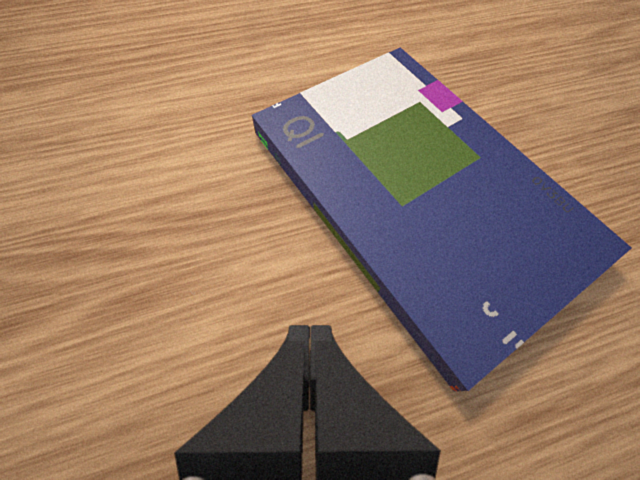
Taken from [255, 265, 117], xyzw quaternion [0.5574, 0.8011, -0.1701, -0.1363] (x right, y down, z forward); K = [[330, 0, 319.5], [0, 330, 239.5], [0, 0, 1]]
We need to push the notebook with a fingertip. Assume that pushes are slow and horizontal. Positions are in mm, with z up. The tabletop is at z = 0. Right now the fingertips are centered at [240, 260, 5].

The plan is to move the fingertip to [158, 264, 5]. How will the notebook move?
It slides, and turns clockwise by about 20° (seen from above).

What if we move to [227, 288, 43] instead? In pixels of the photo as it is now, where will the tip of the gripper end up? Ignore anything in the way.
[444, 305]

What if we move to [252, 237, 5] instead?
[231, 350]
